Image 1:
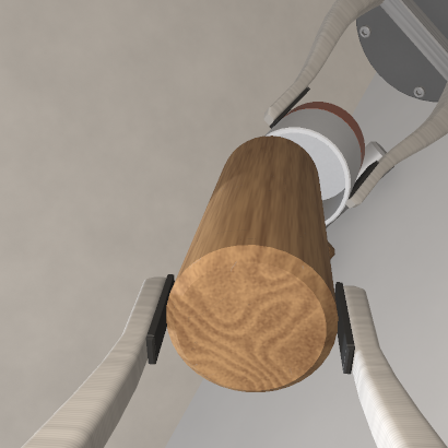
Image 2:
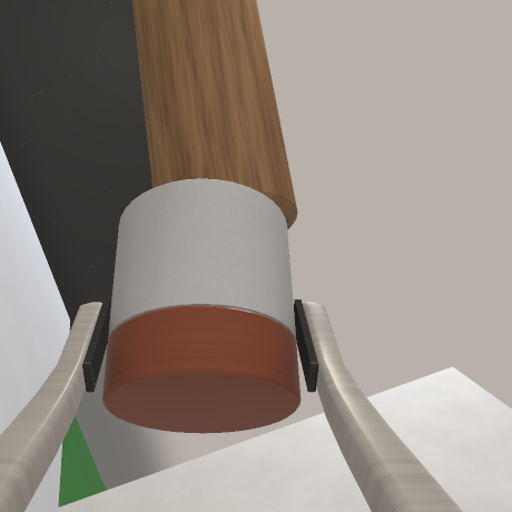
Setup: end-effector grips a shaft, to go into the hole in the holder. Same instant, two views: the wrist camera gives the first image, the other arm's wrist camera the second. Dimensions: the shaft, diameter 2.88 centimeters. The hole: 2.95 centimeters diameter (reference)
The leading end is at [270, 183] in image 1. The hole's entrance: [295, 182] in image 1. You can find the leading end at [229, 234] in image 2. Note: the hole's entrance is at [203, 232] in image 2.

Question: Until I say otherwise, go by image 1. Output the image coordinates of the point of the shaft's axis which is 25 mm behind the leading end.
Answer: [266, 212]
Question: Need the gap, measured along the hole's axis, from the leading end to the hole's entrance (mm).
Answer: 3
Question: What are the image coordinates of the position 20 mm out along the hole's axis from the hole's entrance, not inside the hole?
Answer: [278, 207]
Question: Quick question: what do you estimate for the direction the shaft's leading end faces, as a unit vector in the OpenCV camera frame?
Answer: [0.07, -0.46, 0.89]
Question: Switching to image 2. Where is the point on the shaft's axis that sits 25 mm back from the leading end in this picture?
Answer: [213, 129]
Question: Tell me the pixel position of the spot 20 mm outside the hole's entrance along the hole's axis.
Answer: [203, 155]
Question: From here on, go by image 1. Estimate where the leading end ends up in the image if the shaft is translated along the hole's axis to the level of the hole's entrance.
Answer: [272, 180]
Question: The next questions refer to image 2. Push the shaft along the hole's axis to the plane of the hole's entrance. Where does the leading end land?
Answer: [229, 246]
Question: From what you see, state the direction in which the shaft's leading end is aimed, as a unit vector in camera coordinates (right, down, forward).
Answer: [0.13, 0.95, -0.30]
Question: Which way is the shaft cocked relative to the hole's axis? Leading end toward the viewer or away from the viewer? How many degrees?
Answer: 11° away
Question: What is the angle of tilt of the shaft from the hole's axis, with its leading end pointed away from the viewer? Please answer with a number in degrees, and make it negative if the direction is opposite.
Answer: 11
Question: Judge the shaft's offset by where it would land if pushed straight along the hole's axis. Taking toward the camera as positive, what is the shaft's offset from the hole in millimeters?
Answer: -5 mm
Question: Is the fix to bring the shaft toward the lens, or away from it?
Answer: Toward the lens, 5 mm.
